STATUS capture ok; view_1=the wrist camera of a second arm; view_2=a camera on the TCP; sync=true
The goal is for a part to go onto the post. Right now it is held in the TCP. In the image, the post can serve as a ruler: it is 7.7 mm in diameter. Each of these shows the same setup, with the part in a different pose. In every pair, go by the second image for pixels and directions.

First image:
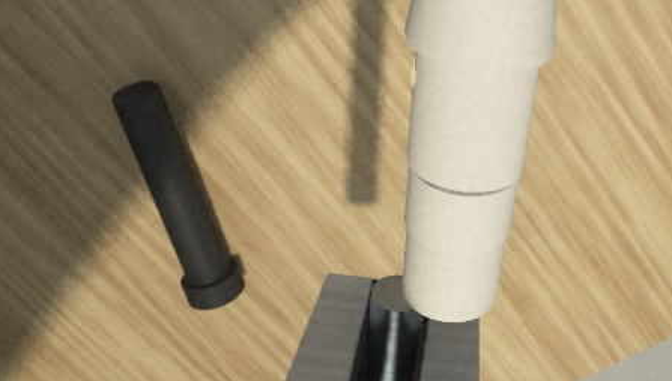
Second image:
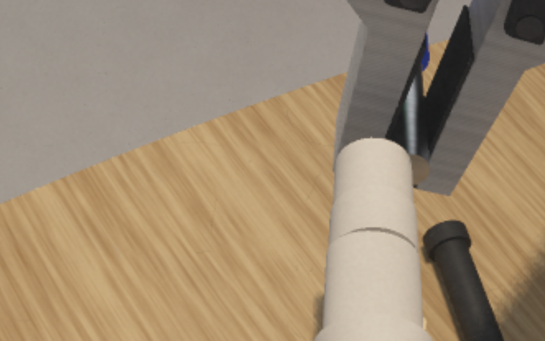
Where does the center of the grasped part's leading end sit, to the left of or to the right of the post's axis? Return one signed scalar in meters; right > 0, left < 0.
-0.0063
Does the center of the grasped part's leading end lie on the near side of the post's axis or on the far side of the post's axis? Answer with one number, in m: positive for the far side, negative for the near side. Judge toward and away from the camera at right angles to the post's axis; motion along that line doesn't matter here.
-0.0046
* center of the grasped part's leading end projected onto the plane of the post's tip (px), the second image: [373, 151]

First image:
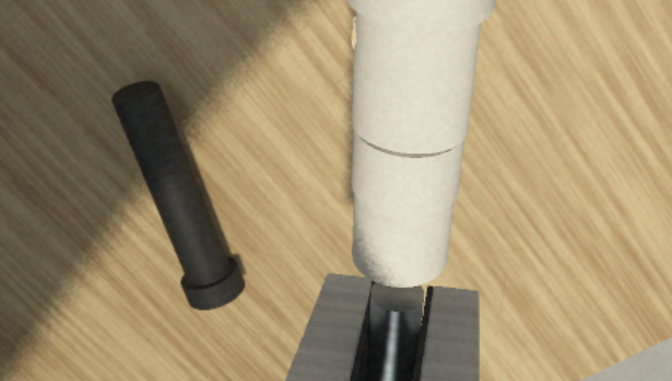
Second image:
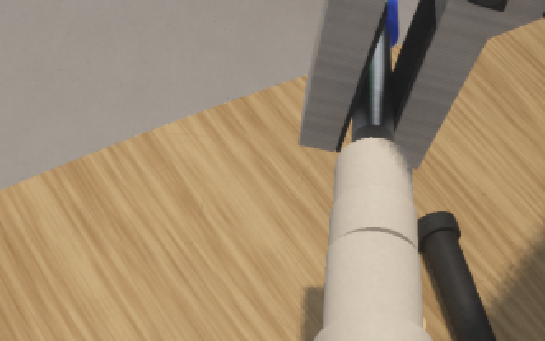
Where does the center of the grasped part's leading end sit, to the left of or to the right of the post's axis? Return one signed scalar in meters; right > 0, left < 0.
0.0001
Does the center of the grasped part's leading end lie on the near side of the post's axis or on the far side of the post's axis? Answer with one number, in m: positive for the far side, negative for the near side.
0.0001
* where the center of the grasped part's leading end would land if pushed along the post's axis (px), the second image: [373, 141]

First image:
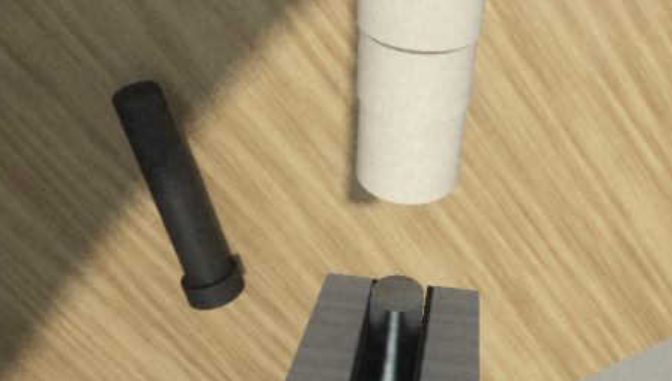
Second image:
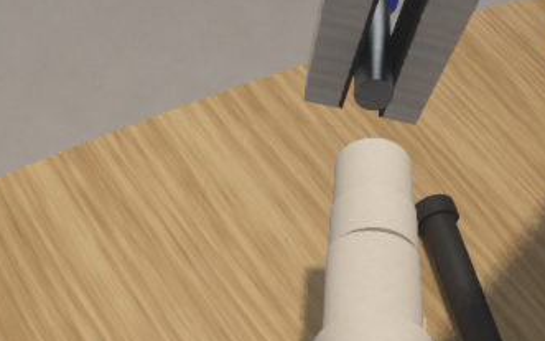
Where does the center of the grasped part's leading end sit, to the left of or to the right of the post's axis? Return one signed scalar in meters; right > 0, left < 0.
0.0000
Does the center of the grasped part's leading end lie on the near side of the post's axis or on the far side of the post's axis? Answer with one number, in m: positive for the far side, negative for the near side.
0.0000
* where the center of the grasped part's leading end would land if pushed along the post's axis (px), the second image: [373, 94]

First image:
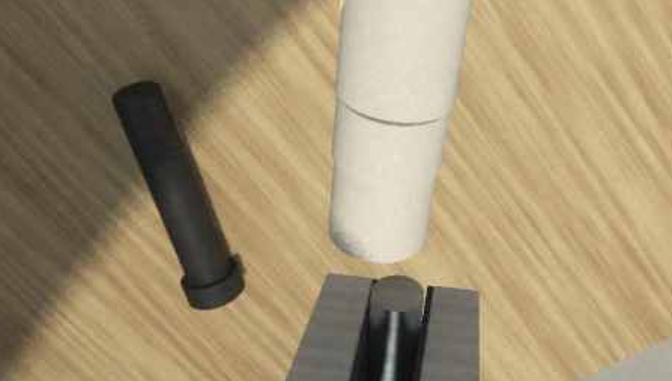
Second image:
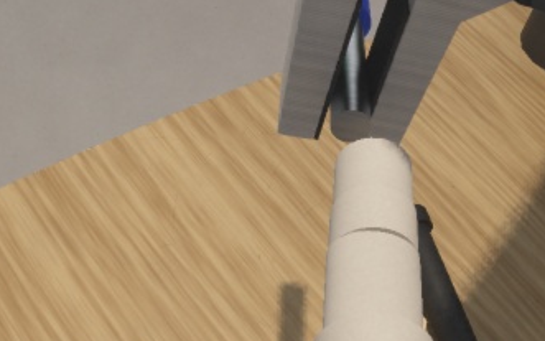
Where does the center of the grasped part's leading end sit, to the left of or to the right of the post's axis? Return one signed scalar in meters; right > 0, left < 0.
0.0035
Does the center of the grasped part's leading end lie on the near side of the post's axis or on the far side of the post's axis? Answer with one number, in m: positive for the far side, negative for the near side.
-0.0001
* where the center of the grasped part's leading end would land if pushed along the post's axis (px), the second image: [369, 124]
